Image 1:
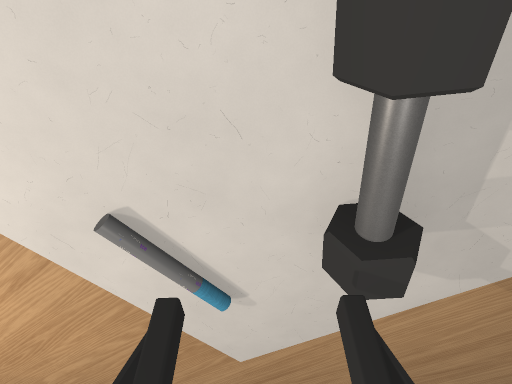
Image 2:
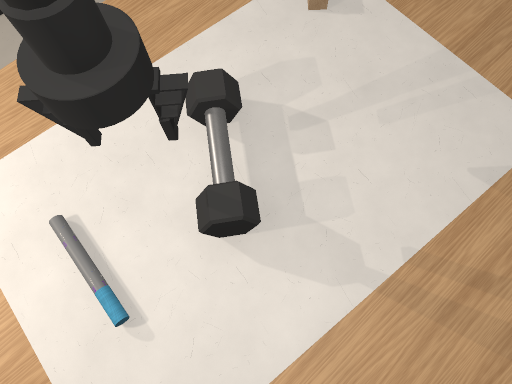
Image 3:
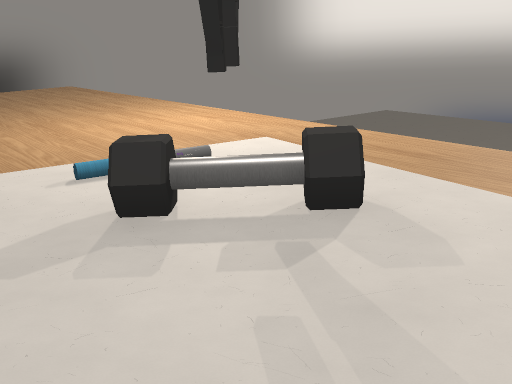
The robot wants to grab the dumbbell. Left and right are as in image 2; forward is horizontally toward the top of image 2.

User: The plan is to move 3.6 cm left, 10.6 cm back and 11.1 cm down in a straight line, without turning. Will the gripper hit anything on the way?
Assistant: Yes
